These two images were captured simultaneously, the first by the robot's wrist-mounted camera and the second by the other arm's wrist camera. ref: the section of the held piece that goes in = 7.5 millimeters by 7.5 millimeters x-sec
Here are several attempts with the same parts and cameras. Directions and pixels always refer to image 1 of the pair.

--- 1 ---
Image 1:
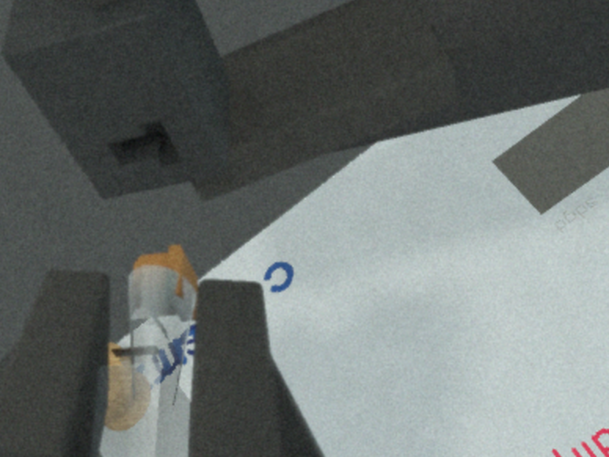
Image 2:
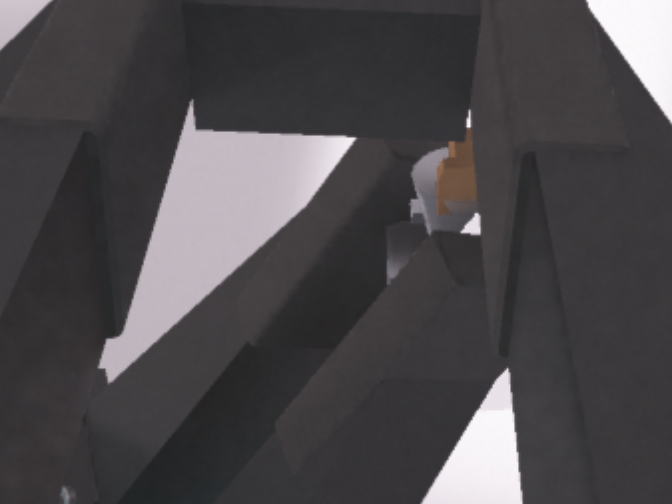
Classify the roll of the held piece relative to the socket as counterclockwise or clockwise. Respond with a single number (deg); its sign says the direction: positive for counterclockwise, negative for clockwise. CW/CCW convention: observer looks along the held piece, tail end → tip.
-4.5

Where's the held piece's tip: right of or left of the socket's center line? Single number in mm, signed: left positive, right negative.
-4.3

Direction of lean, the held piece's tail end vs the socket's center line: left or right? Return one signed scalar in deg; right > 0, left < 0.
-0.1

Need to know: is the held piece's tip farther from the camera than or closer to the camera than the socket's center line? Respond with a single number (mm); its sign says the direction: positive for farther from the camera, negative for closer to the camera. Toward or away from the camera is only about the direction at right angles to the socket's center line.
9.0

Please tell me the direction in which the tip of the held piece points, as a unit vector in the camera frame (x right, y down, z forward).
[0.06, -0.89, 0.46]

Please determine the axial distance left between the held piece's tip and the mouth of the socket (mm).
11.3 mm

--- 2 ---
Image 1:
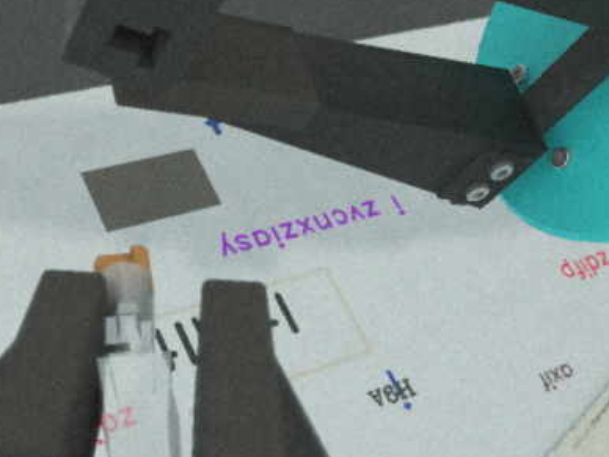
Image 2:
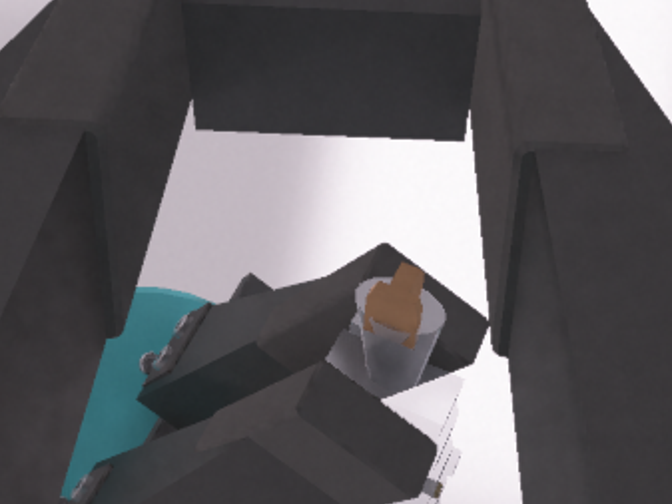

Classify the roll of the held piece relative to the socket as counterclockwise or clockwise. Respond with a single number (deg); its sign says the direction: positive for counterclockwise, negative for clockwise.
22.5

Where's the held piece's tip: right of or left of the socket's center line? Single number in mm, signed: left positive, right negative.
1.3

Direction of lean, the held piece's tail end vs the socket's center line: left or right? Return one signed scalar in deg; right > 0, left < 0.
7.2

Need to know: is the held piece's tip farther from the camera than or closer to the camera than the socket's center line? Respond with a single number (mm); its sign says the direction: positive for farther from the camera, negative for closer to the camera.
3.5

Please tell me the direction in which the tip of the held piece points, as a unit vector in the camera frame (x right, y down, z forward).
[-0.13, -0.85, 0.50]

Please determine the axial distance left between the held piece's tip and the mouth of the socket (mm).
39.8 mm

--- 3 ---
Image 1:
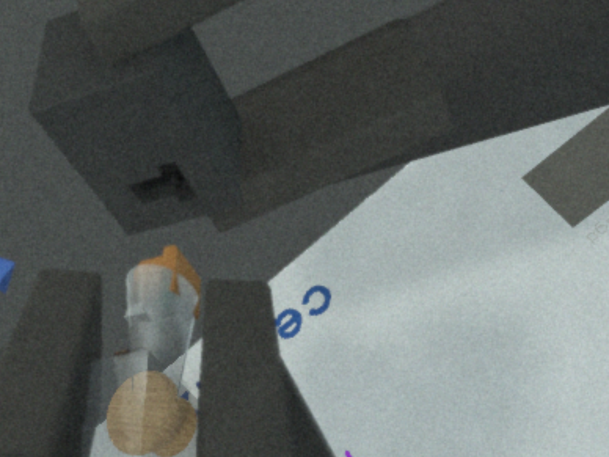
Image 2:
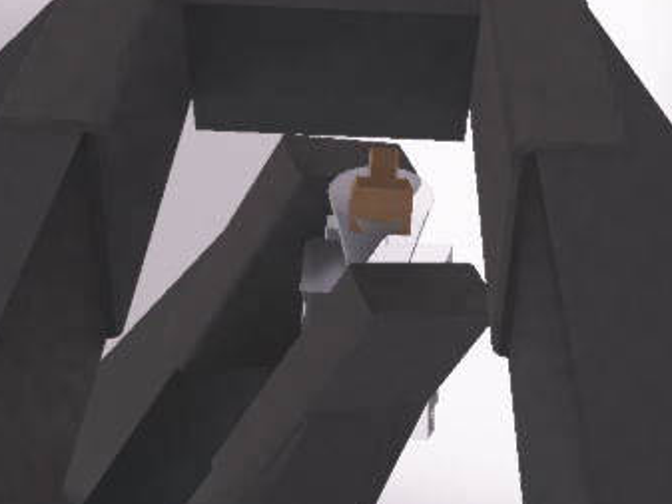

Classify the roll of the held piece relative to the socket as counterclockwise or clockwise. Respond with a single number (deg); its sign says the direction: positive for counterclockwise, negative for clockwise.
1.2

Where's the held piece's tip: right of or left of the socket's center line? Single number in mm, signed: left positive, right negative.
-1.4

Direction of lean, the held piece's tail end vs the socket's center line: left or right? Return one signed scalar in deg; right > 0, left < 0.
0.0

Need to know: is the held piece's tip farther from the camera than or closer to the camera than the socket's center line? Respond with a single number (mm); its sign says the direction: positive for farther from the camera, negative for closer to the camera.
-0.6

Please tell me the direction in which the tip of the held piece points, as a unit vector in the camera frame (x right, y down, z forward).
[0.05, -0.84, 0.54]

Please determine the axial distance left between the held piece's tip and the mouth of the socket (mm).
13.9 mm
